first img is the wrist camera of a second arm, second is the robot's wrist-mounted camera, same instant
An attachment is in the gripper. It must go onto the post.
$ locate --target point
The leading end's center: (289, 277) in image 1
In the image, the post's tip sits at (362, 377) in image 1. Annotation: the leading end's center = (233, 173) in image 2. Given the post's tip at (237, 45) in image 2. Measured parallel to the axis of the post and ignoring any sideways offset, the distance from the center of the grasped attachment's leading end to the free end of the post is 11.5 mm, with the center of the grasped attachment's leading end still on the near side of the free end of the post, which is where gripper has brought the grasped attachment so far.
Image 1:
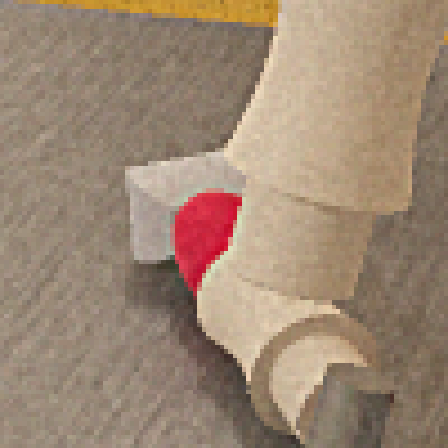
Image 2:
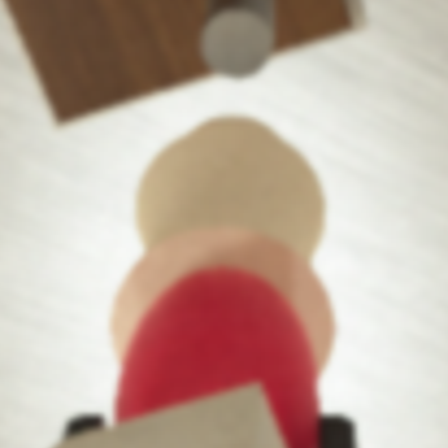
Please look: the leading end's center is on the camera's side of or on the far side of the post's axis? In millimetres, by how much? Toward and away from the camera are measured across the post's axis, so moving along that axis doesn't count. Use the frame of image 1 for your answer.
Camera's side, 5.2 mm

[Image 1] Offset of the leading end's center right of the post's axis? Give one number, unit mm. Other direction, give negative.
-12.1

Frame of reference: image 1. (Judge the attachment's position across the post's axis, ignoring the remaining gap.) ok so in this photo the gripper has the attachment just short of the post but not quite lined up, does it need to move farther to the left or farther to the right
farther to the right
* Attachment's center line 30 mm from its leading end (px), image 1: (355, 42)
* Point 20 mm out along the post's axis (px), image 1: (405, 230)
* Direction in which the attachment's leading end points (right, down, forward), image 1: [-0.26, 0.91, 0.31]
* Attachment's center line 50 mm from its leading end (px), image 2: (220, 370)
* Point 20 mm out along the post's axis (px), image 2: (233, 96)
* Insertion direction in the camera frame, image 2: [0.00, -0.49, 0.87]
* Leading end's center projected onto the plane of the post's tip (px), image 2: (235, 140)
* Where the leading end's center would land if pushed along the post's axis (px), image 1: (265, 363)
